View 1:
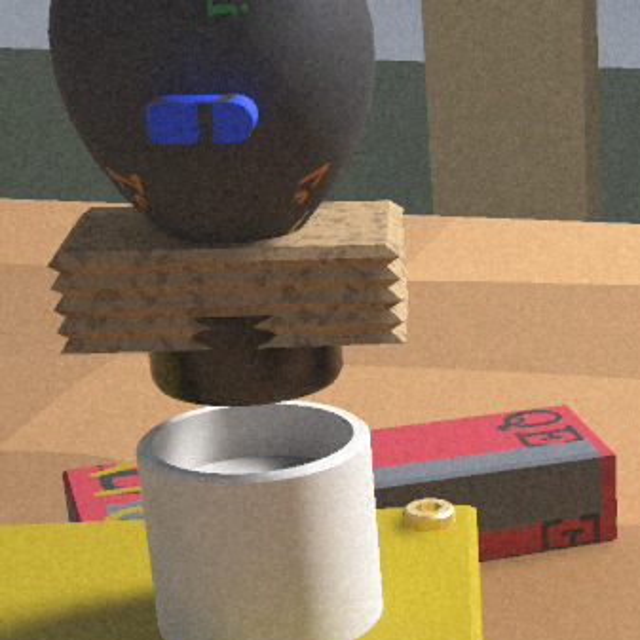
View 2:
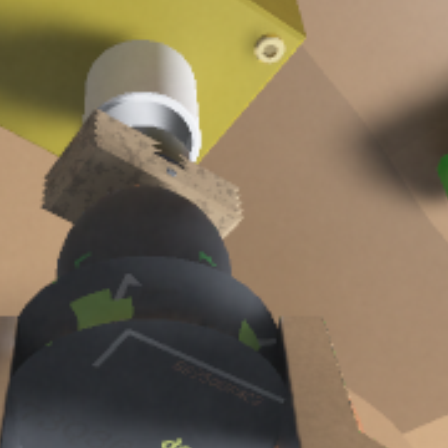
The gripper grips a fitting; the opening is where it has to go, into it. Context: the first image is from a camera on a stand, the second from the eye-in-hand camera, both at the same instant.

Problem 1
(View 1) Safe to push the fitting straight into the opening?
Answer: Yes. It's lined up and straight, so push it straight in.
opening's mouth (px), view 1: (253,437)
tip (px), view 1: (249,376)
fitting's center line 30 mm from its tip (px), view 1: (218,73)
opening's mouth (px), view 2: (141,144)
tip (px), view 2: (142,164)
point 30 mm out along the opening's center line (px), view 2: (142,244)
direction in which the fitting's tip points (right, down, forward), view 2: [-0.01, -0.70, 0.71]
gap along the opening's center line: 6.5 mm
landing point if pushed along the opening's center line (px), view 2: (142,144)
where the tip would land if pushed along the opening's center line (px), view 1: (255,437)
